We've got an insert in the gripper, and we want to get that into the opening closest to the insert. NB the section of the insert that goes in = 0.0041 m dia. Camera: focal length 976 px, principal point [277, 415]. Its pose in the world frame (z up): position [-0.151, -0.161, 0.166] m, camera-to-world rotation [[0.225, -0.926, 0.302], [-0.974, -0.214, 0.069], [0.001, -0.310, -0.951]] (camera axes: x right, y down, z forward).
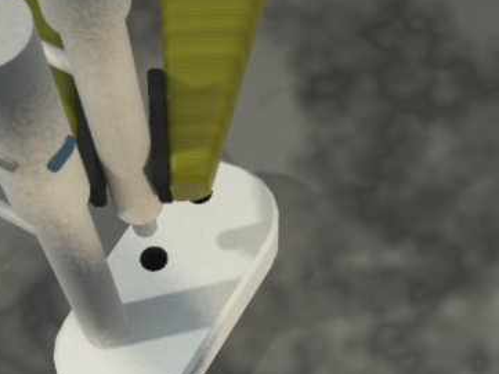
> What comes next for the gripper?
It's lined up and straight, so slide it straight in.
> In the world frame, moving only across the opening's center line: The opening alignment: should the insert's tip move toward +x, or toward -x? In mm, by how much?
0.1 mm -x
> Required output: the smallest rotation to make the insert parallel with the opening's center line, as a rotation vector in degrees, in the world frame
[0, 0, 0]
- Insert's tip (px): [145, 227]
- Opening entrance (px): [154, 258]
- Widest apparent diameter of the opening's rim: 26 px
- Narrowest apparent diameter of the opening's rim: 23 px
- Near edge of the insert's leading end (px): [148, 237]
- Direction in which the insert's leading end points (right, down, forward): [0.00, 0.31, 0.95]
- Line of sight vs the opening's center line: 28°
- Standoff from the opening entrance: 11.1 mm
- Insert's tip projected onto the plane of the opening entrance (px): [153, 258]
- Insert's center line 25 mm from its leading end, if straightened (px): [123, 140]
